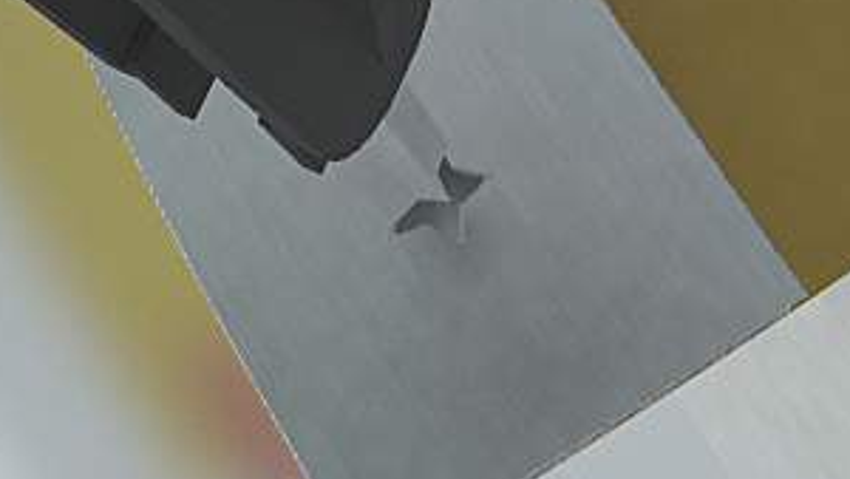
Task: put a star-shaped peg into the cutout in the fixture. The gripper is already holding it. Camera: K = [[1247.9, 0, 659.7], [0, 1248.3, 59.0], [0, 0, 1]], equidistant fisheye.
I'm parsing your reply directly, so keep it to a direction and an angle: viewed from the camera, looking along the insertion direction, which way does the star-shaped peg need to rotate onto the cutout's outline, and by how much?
clockwise 24.8°
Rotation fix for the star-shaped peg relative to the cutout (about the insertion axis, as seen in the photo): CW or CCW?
CW
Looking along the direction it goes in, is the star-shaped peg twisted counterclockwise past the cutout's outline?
Yes.
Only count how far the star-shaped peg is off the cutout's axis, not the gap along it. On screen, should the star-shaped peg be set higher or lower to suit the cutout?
higher
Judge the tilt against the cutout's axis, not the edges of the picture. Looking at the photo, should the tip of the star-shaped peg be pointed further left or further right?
It should be pointed further left.
